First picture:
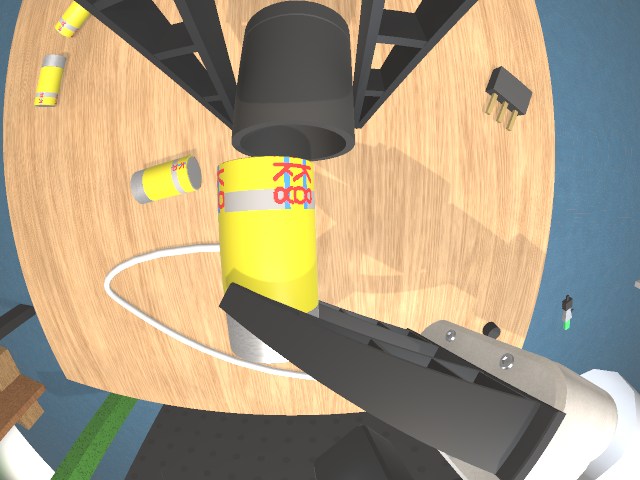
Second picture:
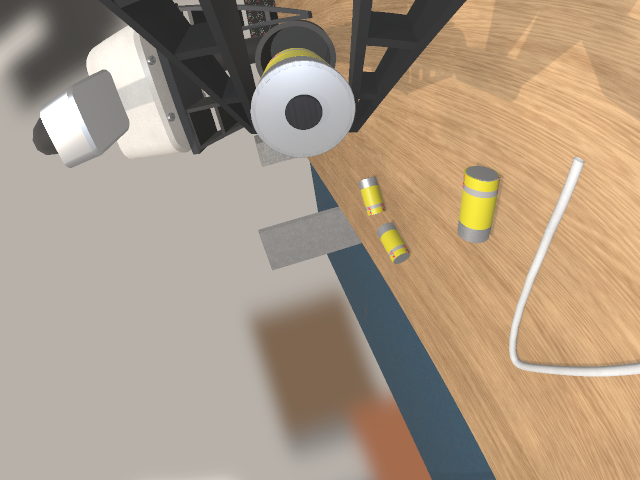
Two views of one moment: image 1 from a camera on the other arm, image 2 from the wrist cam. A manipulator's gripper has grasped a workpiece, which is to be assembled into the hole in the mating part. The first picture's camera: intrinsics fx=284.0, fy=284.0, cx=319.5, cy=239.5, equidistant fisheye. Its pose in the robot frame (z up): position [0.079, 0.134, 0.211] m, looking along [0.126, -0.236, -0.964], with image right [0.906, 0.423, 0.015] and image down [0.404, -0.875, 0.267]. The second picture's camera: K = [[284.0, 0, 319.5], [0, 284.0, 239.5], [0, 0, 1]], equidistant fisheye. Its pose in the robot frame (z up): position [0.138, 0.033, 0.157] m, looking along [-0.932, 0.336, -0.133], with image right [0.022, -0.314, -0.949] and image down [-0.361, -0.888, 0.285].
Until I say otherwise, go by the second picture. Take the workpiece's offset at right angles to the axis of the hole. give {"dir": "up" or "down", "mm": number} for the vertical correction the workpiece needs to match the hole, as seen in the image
{"dir": "up", "mm": 7}
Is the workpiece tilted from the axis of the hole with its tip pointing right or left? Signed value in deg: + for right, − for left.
-5
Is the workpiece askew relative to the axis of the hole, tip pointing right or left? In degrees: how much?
5° left
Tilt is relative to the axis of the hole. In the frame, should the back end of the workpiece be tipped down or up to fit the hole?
down
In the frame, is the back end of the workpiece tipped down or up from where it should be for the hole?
up
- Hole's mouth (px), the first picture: [293, 145]
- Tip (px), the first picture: [265, 165]
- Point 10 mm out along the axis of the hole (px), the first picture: [292, 180]
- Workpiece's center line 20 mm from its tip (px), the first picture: [267, 239]
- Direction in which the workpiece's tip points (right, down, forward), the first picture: [-0.04, -1.00, -0.09]
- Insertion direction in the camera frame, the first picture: [0.00, -1.00, 0.01]
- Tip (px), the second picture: [296, 78]
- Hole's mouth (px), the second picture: [295, 59]
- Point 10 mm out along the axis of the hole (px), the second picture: [293, 62]
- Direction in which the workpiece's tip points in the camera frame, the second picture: [-0.11, -0.67, 0.73]
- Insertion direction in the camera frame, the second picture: [-0.02, -0.71, 0.71]
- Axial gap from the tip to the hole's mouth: 6 mm
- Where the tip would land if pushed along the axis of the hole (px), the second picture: [297, 75]
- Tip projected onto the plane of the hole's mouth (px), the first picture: [265, 145]
